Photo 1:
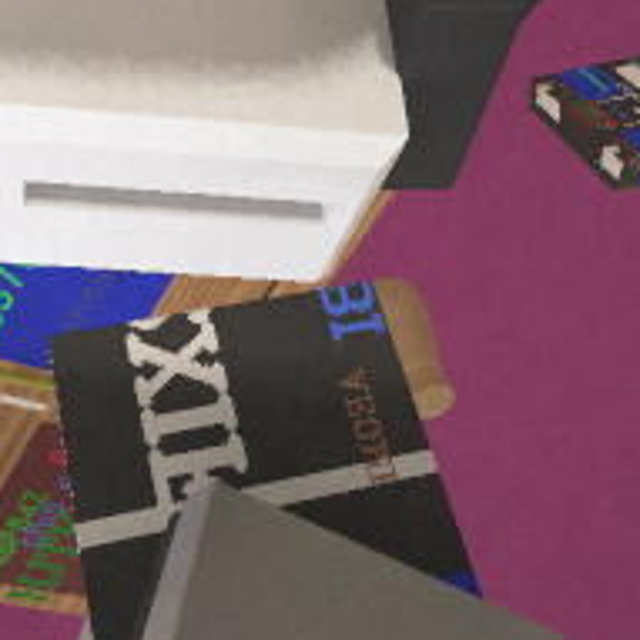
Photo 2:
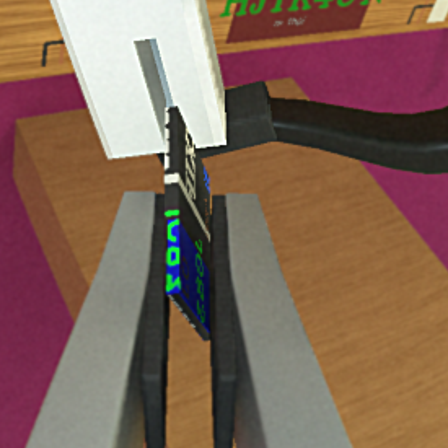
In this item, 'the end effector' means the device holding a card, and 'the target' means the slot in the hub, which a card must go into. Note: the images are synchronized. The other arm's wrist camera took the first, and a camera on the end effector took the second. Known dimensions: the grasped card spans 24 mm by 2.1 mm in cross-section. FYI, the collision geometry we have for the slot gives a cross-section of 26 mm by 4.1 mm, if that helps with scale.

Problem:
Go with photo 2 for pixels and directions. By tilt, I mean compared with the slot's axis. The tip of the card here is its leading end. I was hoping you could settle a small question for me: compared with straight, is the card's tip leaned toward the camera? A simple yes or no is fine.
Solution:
Yes

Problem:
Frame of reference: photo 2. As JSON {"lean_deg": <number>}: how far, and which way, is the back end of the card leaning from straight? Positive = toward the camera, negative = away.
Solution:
{"lean_deg": -13}

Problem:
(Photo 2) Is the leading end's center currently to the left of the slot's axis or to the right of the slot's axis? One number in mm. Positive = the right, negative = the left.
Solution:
5.6

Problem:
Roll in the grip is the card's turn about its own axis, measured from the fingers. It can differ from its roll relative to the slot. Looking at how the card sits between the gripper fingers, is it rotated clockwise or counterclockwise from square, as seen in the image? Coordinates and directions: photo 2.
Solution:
Counterclockwise

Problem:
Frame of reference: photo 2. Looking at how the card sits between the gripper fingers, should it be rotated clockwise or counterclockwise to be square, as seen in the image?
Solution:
Clockwise

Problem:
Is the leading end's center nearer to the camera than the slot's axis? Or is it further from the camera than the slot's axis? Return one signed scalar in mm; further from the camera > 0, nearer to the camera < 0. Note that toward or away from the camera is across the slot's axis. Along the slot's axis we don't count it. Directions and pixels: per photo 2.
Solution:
0.6

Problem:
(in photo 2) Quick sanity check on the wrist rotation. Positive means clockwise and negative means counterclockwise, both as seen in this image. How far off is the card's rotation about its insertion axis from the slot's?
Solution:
-3°

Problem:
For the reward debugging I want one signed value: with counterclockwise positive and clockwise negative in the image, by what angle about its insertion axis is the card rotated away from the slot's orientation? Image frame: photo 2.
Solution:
3°

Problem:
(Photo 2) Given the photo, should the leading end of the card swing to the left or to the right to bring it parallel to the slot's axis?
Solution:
right

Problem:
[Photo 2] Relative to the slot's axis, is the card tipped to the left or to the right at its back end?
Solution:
right
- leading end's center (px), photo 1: [213, 311]
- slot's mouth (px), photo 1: [179, 204]
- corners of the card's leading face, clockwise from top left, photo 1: [47, 334], [371, 279], [364, 290], [48, 345]
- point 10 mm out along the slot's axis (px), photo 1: [178, 314]
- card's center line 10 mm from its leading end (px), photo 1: [247, 448]
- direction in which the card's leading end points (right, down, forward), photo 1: [-0.22, -0.83, 0.52]
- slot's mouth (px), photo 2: [159, 94]
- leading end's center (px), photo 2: [188, 144]
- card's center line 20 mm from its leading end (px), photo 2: [190, 249]
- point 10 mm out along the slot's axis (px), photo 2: [157, 132]
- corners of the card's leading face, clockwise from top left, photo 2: [165, 106], [177, 105], [209, 176], [198, 177]
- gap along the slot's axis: 12.0 mm
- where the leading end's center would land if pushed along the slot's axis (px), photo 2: [190, 98]
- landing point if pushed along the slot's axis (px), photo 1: [211, 173]
